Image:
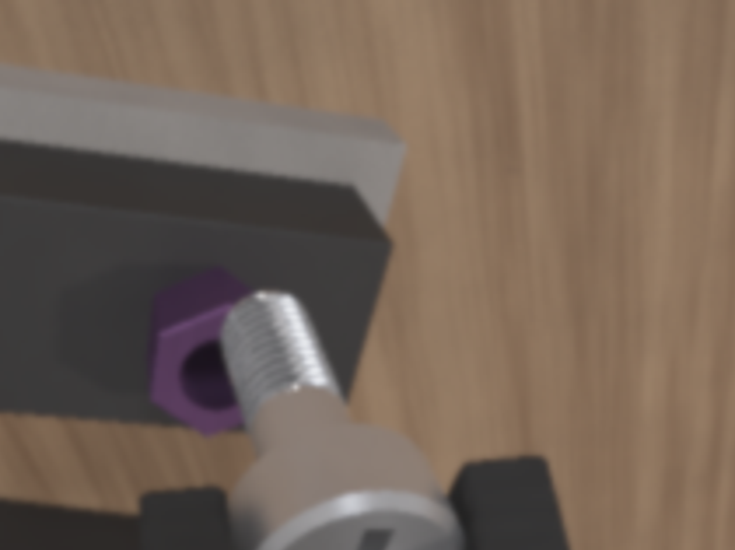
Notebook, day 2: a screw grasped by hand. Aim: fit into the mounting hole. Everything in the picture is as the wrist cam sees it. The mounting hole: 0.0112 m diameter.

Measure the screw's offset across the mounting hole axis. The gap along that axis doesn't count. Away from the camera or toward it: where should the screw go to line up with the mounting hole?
Away from it

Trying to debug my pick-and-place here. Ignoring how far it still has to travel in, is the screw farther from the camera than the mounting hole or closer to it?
Closer

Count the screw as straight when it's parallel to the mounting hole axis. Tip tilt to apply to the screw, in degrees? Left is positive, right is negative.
-1.5°

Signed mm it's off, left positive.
-6.9 mm

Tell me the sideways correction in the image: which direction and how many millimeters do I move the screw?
Left, 6.9 mm

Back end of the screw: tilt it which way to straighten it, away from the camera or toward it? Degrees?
Toward the camera, 7.7°

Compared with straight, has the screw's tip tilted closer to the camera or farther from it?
Closer to the camera.
